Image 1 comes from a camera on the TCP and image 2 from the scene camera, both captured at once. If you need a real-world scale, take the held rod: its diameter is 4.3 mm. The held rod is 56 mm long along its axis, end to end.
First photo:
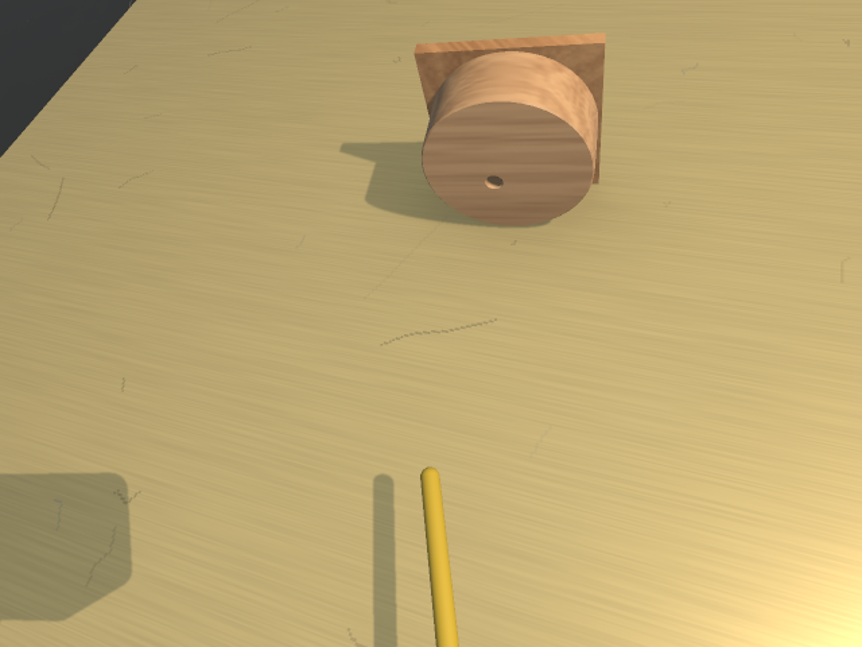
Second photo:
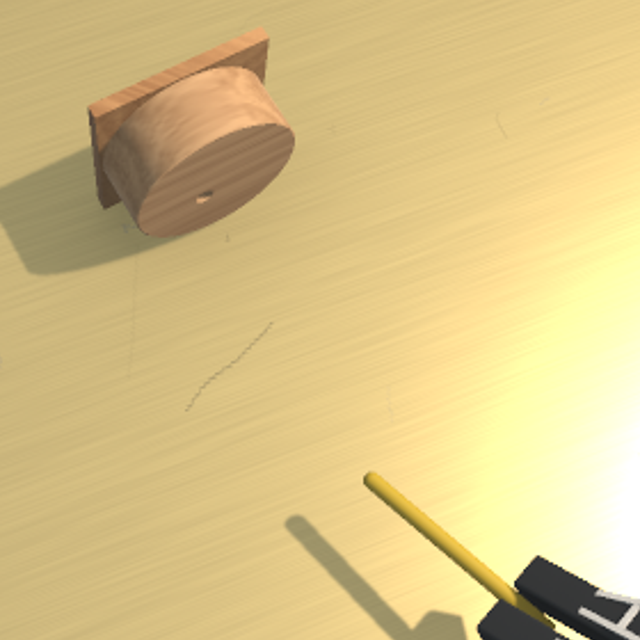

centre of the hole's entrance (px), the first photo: (494, 182)
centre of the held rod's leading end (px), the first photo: (429, 468)
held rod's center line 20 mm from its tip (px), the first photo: (438, 559)
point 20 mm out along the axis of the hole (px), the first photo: (484, 236)
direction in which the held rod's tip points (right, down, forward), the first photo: [-0.10, -0.78, 0.62]
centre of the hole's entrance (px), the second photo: (204, 196)
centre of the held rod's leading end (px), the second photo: (365, 474)
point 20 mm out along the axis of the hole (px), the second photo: (241, 255)
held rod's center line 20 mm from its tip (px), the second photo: (428, 528)
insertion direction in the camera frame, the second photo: [-0.49, -0.80, 0.34]
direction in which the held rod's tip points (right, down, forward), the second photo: [-0.73, -0.60, 0.34]
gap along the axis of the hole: 87 mm
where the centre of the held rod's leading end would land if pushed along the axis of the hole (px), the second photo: (194, 199)
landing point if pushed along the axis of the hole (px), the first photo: (483, 179)

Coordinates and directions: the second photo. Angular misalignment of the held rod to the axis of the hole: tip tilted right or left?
left

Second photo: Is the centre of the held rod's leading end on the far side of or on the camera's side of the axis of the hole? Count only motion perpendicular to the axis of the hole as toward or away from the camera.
camera's side

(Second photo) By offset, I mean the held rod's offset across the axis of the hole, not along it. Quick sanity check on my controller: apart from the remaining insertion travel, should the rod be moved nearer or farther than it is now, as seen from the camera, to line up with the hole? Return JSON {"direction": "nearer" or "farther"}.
{"direction": "farther"}

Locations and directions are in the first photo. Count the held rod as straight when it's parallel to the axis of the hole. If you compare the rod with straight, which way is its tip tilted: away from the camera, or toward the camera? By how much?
Away from the camera, 9.2 degrees

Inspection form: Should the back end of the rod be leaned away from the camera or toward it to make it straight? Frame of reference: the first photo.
The back end should be leaned 9.2° away from the camera.
